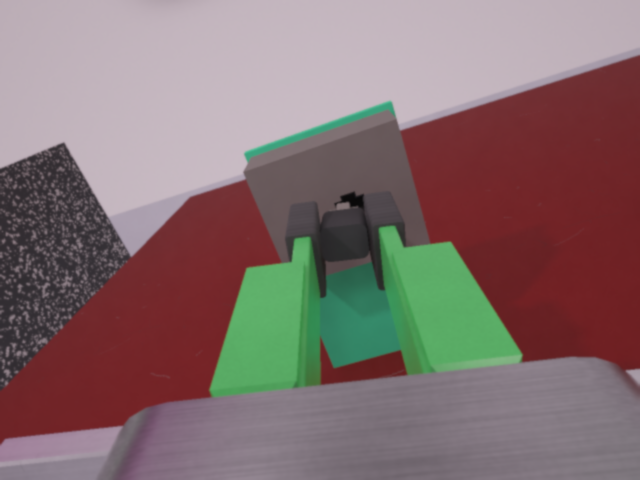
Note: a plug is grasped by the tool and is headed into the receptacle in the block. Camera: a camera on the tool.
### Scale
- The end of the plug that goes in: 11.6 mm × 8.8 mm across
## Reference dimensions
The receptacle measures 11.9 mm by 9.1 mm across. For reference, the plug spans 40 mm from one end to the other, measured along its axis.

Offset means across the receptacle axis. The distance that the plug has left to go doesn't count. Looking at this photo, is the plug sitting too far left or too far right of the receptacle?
It's sitting too far left.
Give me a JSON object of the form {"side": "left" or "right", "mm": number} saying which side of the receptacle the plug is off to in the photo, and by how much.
{"side": "left", "mm": 3.5}
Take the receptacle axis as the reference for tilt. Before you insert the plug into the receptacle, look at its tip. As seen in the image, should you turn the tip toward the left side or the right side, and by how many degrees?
The left side, 2 degrees
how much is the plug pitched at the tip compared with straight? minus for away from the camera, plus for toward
-9°
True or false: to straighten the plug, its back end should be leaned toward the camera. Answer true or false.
false
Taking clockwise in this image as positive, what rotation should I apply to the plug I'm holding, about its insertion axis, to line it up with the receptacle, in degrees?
-11°
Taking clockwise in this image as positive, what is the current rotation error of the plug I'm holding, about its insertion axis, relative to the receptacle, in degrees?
+11°
